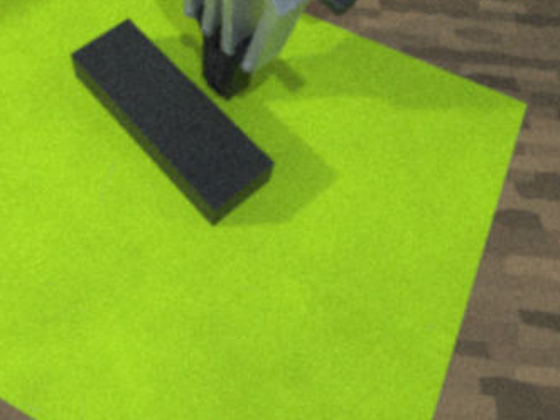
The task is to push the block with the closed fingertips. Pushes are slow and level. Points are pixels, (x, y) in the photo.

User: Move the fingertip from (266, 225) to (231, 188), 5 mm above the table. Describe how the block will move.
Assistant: It slides along with almost no turn.
